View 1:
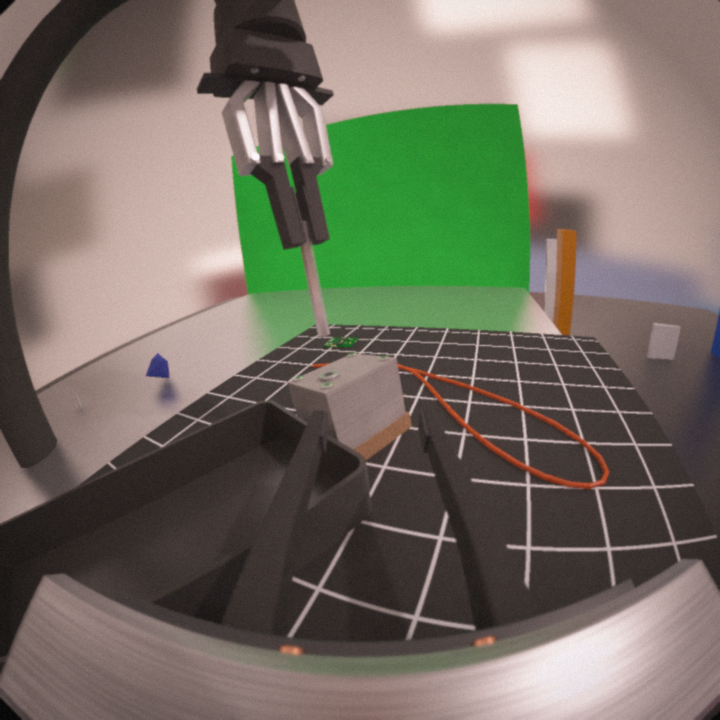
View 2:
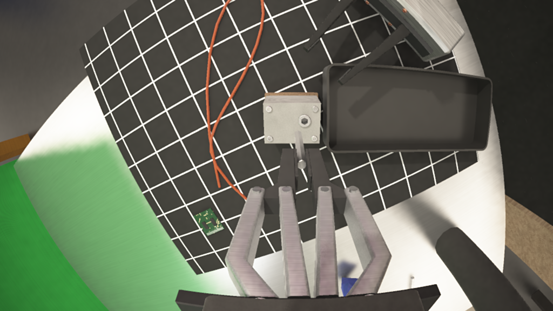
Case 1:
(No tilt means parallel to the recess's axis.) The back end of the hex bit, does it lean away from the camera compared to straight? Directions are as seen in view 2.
No

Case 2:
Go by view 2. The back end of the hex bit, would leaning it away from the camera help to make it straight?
Yes

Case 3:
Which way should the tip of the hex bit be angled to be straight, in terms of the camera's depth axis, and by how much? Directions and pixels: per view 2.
Toward the camera, 2°

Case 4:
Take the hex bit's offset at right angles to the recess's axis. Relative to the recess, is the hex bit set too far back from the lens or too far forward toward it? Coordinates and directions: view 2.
Too far back from the lens, 4.2 mm.

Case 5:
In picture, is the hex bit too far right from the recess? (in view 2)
No

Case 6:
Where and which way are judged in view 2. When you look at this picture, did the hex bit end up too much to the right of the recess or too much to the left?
left

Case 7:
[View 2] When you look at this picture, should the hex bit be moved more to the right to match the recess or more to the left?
right
